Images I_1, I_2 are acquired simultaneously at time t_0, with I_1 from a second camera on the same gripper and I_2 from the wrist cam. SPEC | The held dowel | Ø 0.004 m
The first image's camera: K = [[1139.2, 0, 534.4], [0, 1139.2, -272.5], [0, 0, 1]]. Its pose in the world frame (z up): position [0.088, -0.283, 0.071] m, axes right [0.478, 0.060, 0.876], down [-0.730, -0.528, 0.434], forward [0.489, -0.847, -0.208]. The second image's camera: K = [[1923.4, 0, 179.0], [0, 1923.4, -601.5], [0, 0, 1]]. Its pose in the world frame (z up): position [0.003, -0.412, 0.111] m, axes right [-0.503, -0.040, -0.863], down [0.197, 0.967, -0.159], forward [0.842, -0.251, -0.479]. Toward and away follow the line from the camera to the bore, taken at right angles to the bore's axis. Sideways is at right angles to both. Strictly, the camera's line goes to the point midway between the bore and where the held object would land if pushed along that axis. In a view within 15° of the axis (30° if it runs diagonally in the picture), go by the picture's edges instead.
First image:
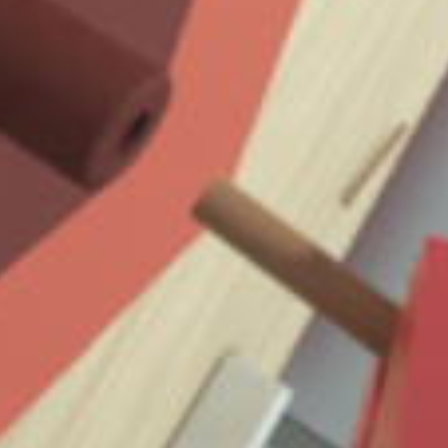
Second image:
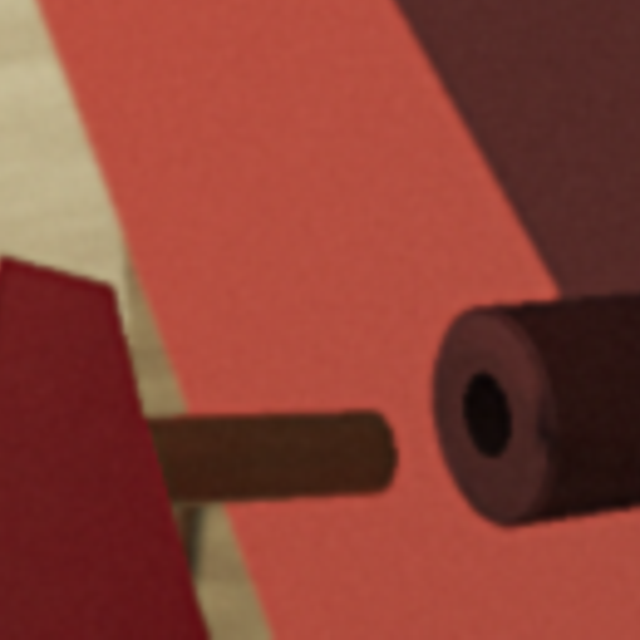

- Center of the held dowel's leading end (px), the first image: (205, 195)
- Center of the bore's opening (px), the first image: (133, 133)
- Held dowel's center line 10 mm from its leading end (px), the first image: (303, 268)
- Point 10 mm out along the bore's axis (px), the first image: (230, 195)
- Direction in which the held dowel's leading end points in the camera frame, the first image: [-0.84, -0.52, 0.17]
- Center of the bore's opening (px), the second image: (486, 415)
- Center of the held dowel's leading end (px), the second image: (373, 452)
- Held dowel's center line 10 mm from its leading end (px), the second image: (217, 458)
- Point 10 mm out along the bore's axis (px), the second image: (337, 433)
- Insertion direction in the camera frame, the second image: [0.86, 0.16, 0.48]
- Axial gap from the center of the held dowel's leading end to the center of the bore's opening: 0.8 cm
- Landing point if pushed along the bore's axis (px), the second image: (499, 436)
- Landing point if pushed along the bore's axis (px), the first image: (123, 142)
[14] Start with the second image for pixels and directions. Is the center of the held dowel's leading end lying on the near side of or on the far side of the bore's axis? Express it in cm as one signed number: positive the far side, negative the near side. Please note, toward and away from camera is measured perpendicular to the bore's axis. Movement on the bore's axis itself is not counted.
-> -0.1
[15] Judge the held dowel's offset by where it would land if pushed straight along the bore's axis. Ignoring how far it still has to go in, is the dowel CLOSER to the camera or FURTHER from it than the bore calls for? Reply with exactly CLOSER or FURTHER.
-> CLOSER
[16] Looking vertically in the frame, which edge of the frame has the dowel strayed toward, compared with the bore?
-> The bottom edge
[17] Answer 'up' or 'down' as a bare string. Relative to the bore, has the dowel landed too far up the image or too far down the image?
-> down
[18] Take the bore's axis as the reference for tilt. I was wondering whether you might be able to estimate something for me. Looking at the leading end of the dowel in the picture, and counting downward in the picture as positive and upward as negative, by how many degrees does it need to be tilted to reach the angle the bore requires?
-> -3°
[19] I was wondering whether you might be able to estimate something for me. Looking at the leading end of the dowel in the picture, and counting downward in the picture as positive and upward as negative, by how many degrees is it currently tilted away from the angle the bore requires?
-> +3°
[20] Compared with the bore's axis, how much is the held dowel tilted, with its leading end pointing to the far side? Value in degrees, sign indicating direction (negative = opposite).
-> 5
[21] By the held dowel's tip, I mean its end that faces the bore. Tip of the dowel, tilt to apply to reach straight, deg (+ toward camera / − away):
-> 5°
